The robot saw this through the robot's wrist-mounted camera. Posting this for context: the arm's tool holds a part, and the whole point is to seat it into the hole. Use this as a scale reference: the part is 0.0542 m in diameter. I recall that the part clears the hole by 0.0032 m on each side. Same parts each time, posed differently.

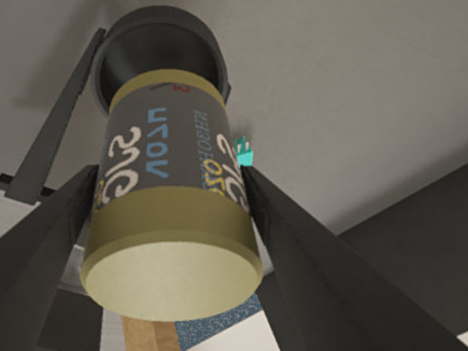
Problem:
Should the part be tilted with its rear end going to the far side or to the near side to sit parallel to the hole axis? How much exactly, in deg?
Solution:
Near side, 9 degrees
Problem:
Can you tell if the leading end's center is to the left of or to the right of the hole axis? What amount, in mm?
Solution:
Right, 4.6 mm
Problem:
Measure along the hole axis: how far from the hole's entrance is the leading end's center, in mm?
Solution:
15.0 mm

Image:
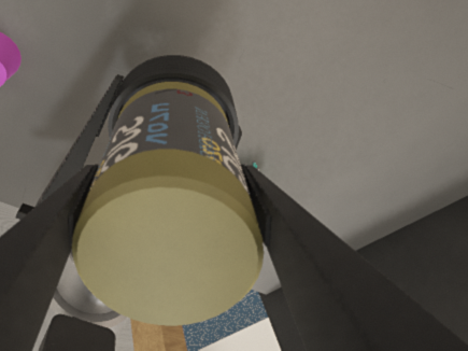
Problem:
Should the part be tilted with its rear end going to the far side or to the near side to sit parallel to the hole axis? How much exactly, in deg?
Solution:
Far side, 7 degrees
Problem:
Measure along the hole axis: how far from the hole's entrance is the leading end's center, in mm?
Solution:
11.5 mm

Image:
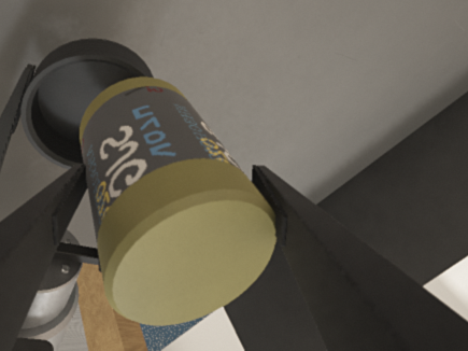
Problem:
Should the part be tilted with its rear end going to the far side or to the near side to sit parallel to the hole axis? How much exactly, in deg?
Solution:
Far side, 1 degree
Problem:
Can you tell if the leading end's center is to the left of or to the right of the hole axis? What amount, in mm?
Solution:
Right, 20.9 mm
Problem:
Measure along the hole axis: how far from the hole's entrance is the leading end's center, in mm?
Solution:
11.4 mm

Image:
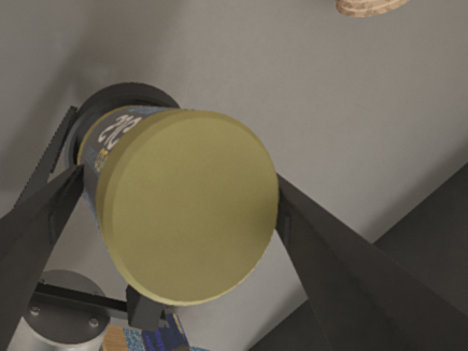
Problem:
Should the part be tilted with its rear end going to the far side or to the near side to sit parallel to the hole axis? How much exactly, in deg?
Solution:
Far side, 17 degrees
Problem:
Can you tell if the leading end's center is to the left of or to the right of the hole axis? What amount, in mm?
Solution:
Right, 0.8 mm
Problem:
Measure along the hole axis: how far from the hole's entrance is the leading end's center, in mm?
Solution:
10.6 mm

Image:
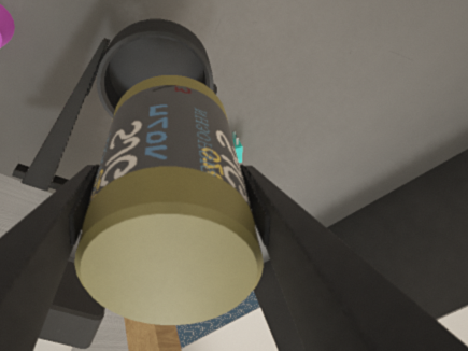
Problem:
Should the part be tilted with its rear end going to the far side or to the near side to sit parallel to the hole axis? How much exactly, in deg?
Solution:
0 degrees
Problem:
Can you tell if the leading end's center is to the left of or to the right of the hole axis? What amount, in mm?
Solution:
Right, 8.8 mm
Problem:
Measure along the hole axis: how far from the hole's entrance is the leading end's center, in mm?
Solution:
40.8 mm

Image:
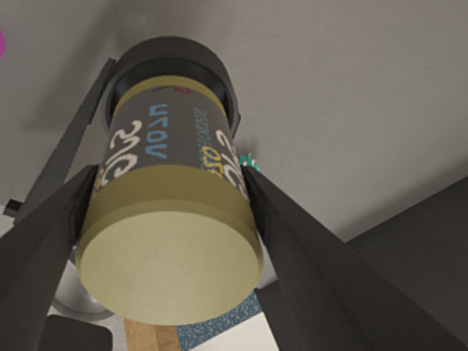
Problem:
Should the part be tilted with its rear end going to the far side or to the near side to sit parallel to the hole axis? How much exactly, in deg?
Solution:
0 degrees
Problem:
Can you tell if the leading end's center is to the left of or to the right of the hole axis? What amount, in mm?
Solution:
0.0 mm
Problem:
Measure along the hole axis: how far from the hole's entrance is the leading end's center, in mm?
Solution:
7.1 mm

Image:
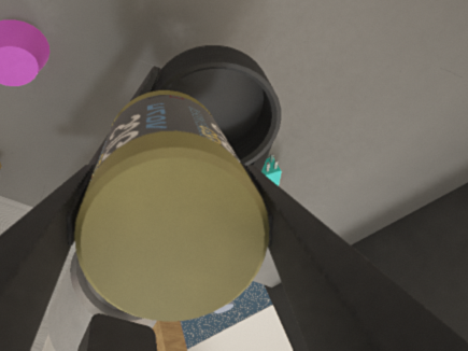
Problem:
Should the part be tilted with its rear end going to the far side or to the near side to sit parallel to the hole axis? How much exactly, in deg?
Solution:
Far side, 16 degrees
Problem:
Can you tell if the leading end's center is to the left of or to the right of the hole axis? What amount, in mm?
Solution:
Left, 26.0 mm
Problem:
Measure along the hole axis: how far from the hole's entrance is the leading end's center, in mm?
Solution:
12.3 mm

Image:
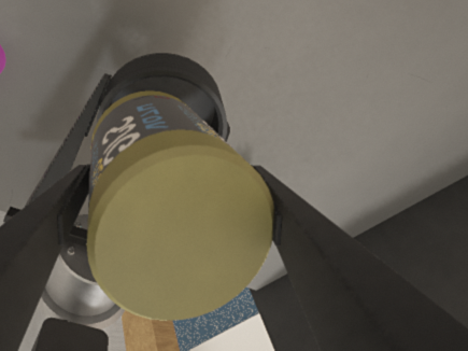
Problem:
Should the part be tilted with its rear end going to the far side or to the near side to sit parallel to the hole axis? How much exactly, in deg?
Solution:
Far side, 17 degrees
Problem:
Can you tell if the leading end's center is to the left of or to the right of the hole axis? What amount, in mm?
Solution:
Left, 6.7 mm
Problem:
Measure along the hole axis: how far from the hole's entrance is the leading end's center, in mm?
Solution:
13.8 mm
